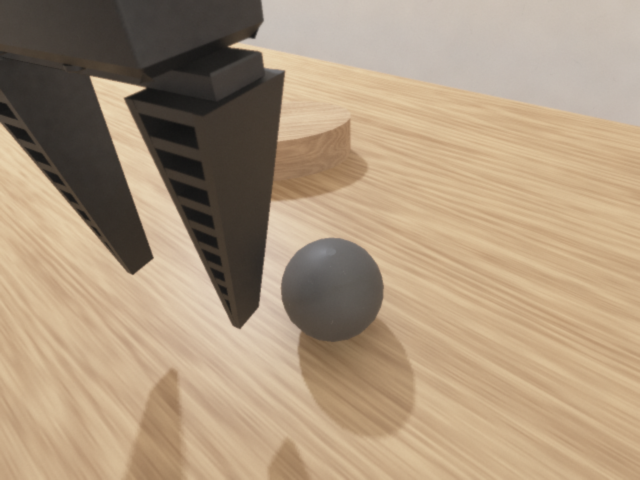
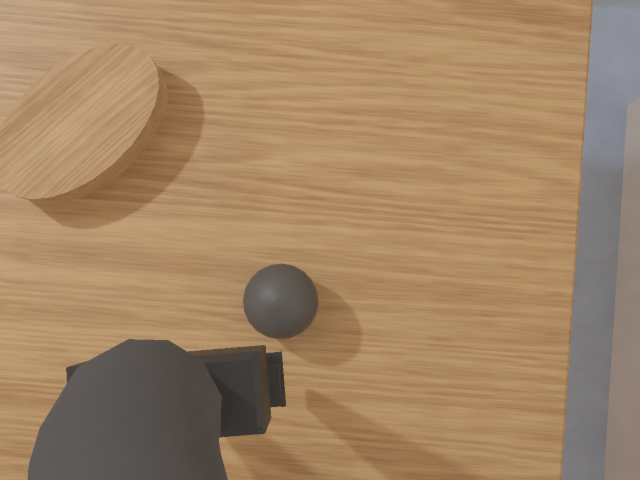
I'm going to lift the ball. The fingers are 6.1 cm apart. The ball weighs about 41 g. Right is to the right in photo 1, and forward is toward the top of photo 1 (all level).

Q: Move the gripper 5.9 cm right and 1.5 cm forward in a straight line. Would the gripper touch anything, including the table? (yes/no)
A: yes
